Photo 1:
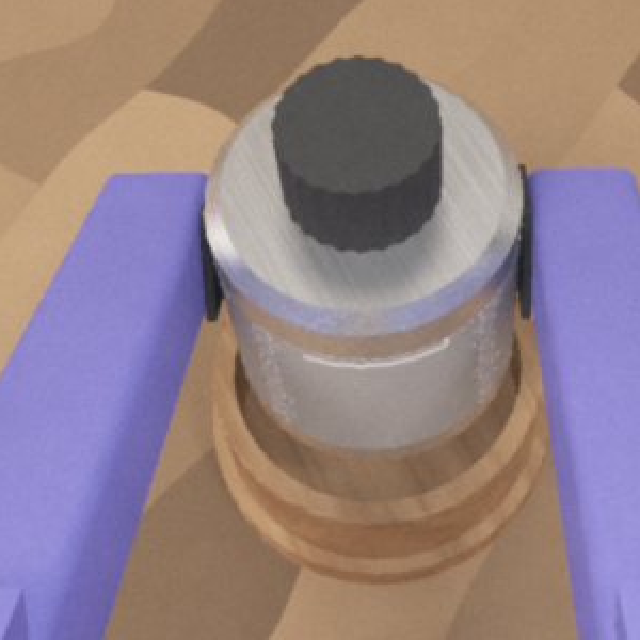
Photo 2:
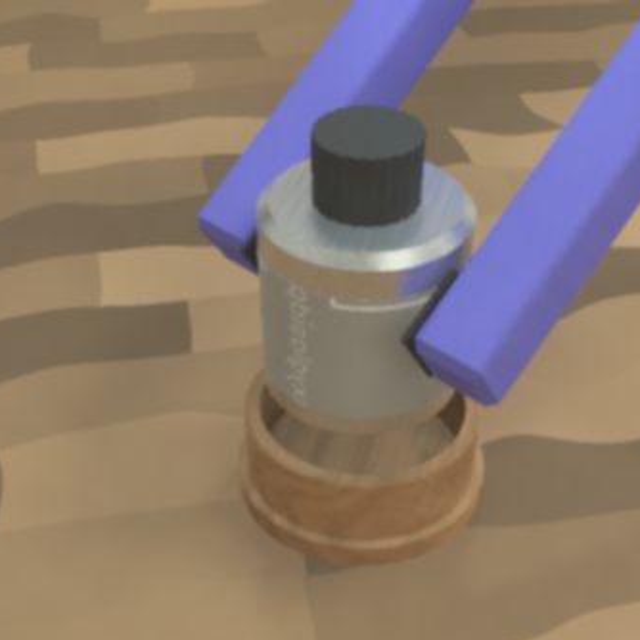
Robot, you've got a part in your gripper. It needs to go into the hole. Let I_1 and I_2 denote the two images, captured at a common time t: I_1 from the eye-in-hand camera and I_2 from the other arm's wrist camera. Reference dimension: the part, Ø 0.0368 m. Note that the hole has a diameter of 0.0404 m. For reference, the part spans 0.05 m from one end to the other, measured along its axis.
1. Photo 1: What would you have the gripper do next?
It's lined up and straight, so guide it straight in.

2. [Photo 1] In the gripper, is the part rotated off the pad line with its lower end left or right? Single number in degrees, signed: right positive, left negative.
0
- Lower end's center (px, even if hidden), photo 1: (378, 338)
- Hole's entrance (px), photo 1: (377, 362)
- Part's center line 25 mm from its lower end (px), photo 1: (368, 244)
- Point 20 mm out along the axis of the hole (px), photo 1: (371, 294)
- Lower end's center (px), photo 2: (360, 377)
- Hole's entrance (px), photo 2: (362, 402)
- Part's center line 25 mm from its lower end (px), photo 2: (364, 266)
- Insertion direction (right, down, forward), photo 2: [-0.01, 0.73, 0.69]
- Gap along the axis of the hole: 7 mm
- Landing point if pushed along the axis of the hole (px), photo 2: (360, 403)
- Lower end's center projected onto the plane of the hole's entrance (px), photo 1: (380, 359)

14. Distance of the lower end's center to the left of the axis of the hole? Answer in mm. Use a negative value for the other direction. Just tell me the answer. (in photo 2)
1

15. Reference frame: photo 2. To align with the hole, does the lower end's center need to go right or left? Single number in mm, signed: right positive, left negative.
1
